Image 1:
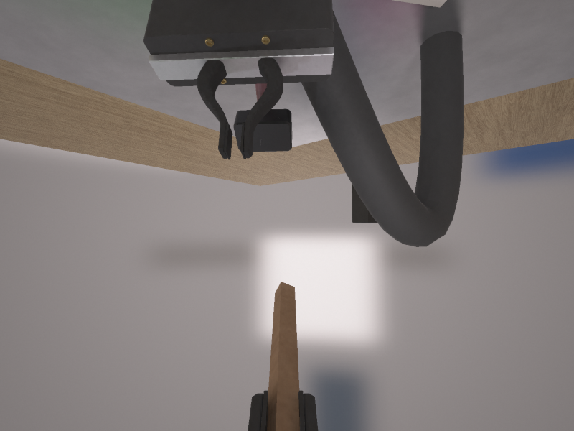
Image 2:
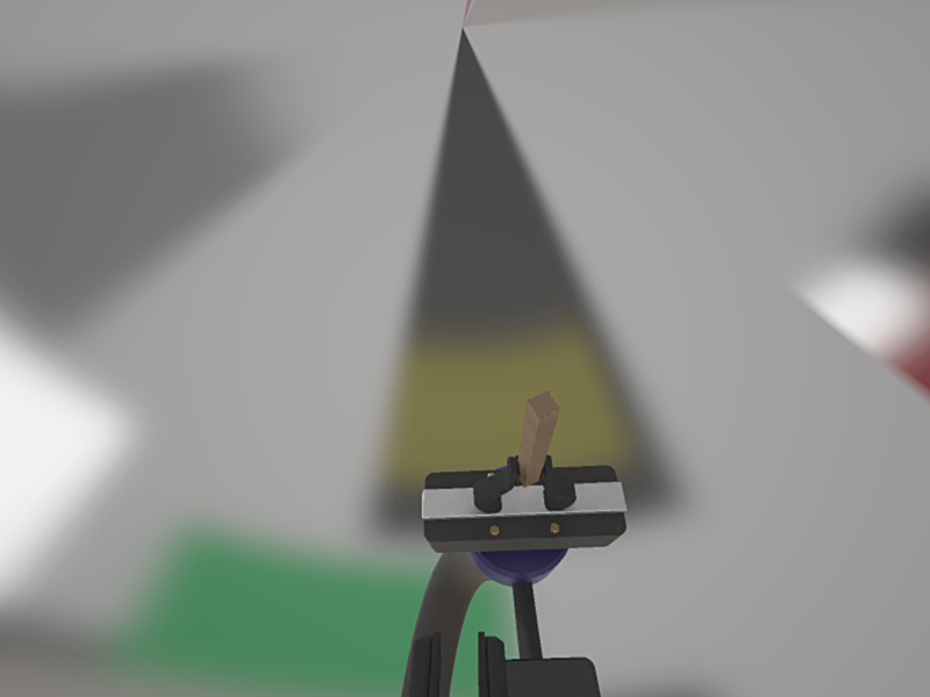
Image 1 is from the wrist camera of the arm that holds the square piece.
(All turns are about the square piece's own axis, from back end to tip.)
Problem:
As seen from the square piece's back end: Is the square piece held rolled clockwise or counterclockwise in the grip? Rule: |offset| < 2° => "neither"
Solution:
Clockwise
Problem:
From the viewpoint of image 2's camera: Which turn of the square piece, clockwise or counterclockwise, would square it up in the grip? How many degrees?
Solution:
24.8° clockwise
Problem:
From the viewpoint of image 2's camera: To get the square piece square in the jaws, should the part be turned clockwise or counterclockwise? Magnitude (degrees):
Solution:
24.8° clockwise
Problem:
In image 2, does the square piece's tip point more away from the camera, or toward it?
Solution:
Toward
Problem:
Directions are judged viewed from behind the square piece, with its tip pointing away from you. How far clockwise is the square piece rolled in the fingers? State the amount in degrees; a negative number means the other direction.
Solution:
24.8
